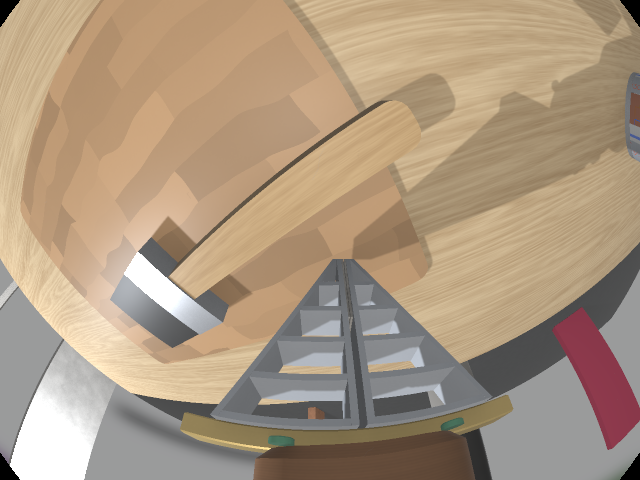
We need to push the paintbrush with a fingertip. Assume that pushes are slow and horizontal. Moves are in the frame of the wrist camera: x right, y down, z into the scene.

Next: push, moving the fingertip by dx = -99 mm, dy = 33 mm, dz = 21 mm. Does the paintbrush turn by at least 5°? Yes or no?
Yes

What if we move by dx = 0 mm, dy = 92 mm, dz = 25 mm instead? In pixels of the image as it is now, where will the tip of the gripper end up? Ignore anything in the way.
(335, 403)

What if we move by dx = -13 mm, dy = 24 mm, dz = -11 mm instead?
(311, 330)
